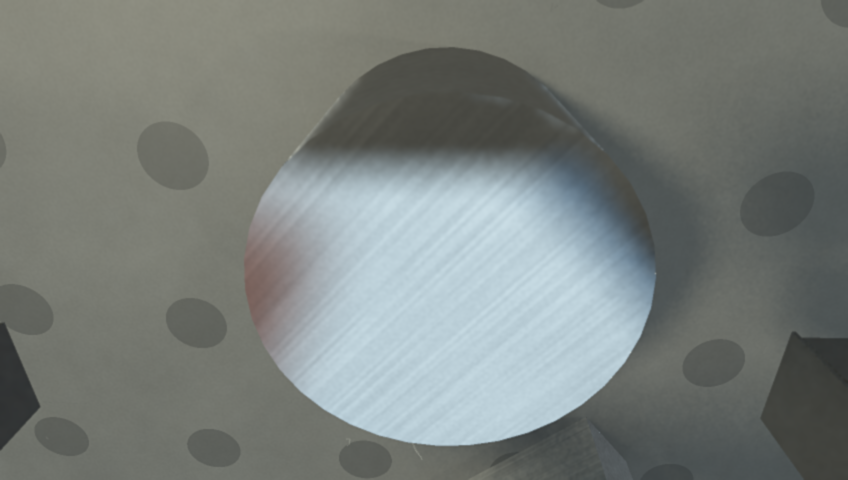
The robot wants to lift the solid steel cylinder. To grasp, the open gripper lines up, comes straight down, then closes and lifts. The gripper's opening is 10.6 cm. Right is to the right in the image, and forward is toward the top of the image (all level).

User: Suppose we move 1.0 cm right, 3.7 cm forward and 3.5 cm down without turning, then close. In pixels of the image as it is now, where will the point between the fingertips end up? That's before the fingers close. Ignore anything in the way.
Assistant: (461, 63)

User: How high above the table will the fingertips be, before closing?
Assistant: 2.8 cm

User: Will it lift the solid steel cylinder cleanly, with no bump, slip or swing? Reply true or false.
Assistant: false

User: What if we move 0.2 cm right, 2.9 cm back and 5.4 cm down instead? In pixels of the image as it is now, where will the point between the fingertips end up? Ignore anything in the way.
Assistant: (421, 319)

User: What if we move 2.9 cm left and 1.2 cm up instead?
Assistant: (148, 433)
